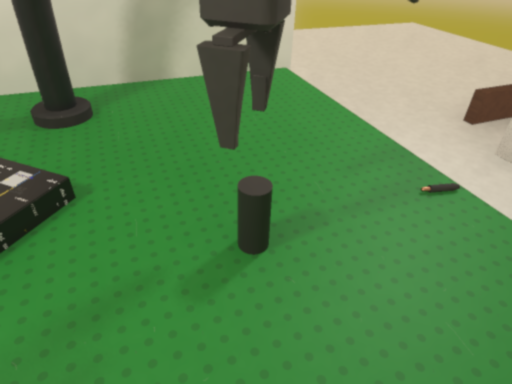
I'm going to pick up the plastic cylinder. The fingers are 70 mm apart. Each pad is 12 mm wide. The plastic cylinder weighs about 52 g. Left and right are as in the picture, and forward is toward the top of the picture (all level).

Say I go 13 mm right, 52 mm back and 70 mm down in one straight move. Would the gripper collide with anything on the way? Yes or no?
Yes
